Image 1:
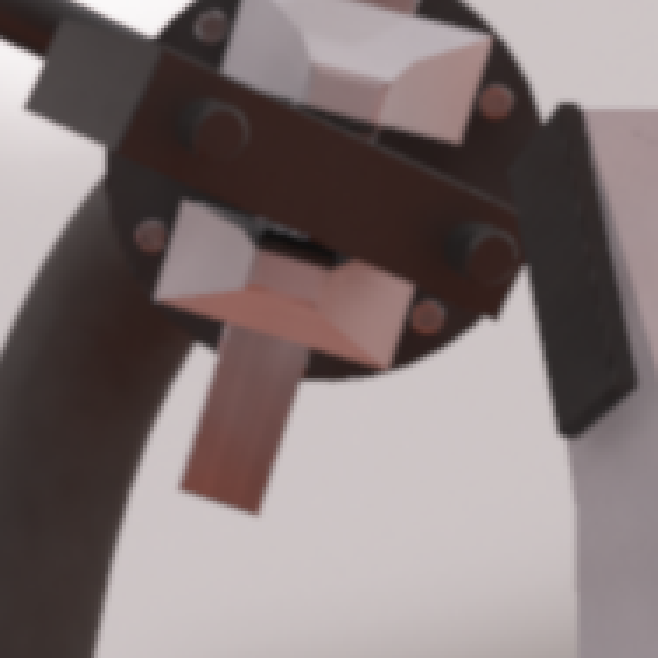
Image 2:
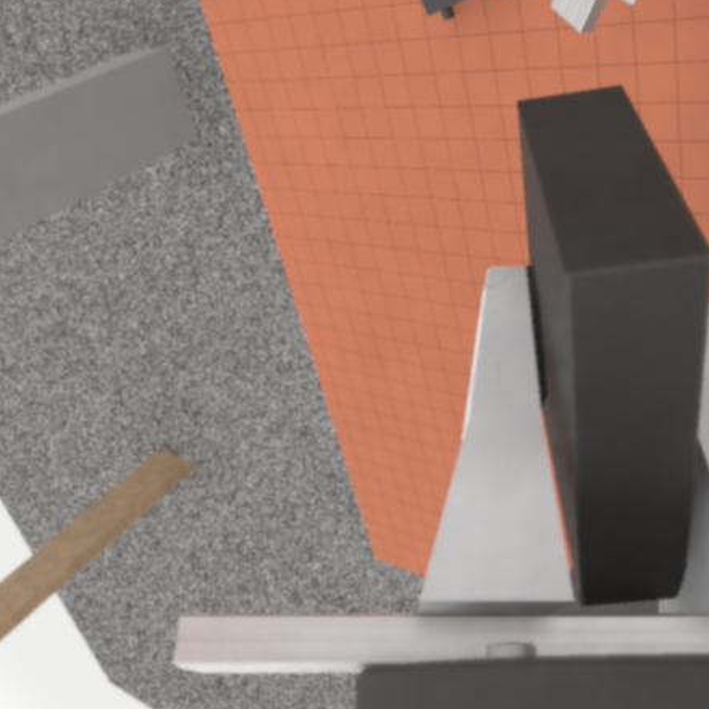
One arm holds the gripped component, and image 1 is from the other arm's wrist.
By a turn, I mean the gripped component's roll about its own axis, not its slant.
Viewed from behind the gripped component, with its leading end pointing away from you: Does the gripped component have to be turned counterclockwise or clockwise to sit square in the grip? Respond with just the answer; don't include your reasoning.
clockwise
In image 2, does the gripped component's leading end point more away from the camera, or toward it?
away
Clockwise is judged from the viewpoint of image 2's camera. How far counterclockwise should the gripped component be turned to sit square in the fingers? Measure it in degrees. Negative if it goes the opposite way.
-9
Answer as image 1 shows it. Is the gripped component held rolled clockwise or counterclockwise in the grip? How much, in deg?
clockwise, 9°
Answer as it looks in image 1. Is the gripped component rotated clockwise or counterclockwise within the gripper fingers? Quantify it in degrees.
clockwise, 9°
